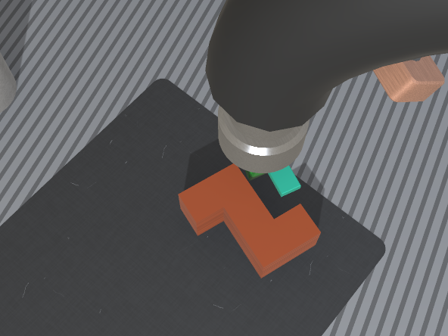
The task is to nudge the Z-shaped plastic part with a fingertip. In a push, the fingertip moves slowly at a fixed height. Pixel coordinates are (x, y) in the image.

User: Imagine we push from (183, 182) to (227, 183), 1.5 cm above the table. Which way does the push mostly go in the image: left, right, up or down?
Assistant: right

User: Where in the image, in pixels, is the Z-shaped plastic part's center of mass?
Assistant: (247, 220)

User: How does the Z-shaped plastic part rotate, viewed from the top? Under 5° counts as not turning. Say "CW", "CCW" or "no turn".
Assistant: CW
